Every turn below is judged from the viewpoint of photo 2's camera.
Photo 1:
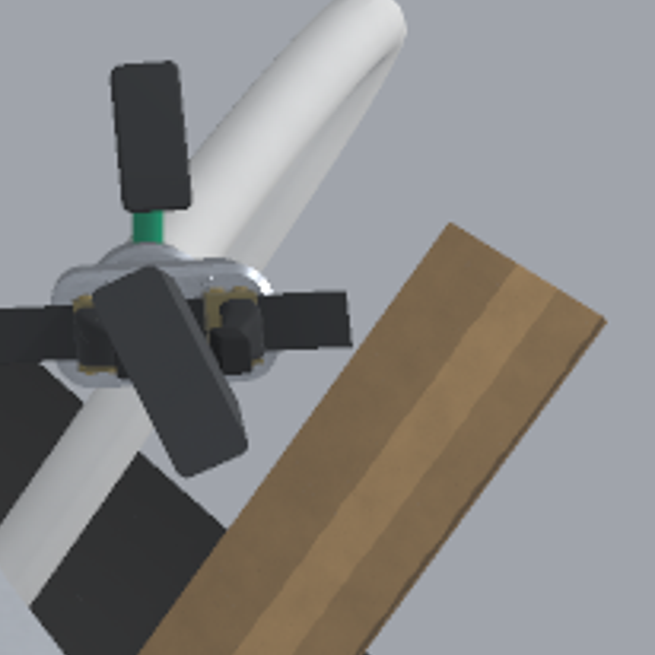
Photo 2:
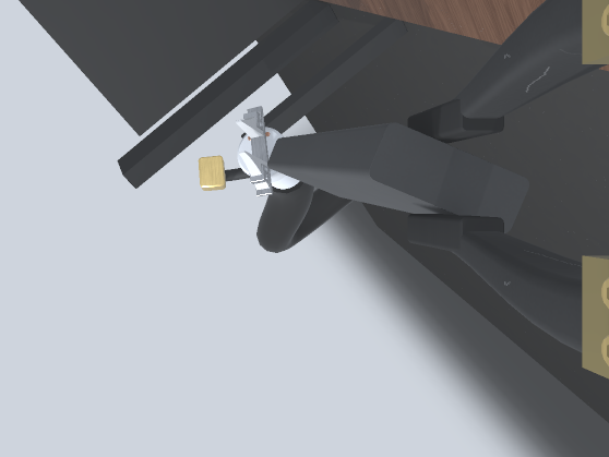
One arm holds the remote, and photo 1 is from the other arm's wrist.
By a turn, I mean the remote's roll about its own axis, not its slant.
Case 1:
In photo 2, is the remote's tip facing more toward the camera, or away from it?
Away
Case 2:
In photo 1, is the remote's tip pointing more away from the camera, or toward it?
Toward
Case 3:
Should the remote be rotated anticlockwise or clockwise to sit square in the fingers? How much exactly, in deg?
22° anticlockwise
